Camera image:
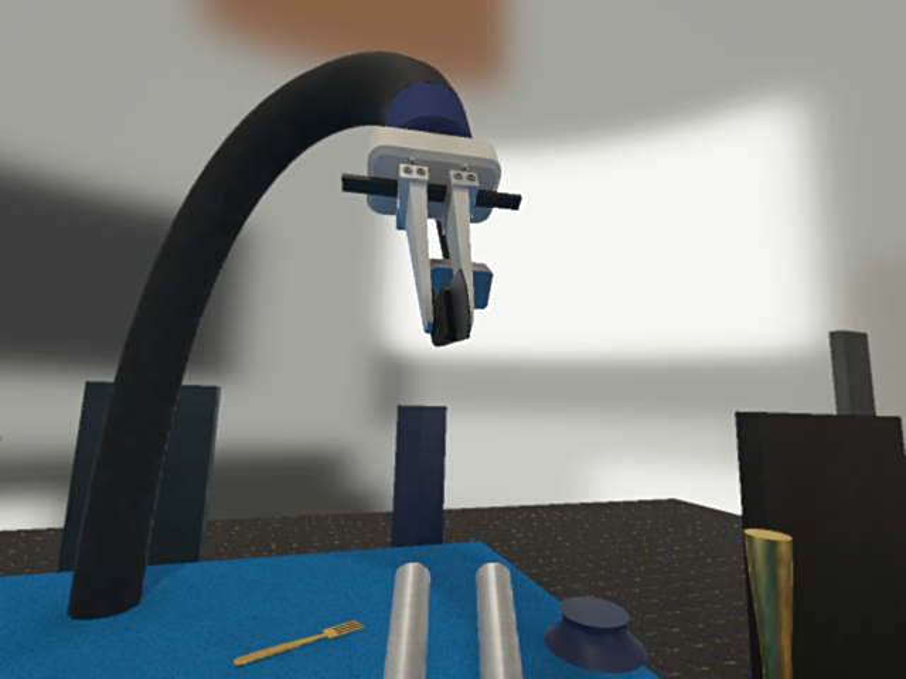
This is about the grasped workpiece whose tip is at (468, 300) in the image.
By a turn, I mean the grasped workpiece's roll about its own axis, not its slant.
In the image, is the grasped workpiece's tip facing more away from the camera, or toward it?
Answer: Toward
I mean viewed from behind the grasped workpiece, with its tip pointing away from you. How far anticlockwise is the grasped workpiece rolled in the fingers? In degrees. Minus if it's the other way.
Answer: -10
